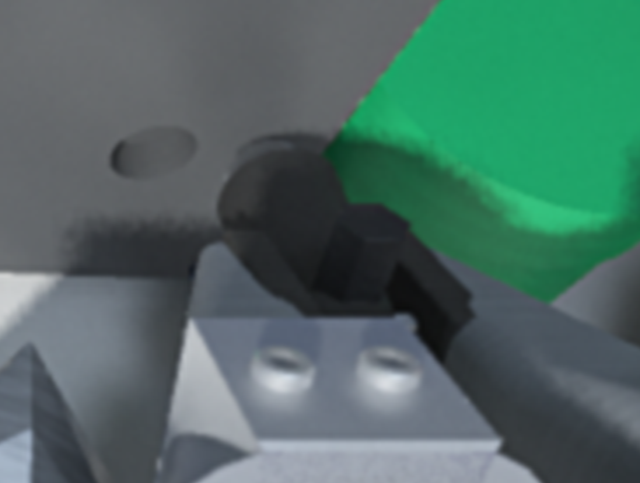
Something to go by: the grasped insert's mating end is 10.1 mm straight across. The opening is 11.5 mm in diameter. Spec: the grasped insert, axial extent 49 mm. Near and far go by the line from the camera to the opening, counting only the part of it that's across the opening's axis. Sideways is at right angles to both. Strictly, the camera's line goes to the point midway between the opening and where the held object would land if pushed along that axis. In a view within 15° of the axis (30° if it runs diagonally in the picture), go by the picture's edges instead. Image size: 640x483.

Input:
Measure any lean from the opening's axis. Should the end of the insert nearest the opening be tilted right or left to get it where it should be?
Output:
right
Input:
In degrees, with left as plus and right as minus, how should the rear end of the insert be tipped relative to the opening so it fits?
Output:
+4°
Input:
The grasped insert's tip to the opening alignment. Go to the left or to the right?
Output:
Left
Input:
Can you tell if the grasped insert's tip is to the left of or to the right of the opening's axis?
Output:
Right
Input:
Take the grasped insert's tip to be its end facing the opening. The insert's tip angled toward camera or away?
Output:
away
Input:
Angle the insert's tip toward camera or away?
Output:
toward
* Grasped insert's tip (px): x=264, y=170
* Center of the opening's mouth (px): x=153, y=153
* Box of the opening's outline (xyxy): [109, 125, 197, 179]
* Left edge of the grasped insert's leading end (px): x=228, y=182
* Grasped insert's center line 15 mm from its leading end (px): x=296, y=238
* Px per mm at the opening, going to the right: 7.9
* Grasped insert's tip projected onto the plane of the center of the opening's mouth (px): x=258, y=150
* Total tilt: 20°
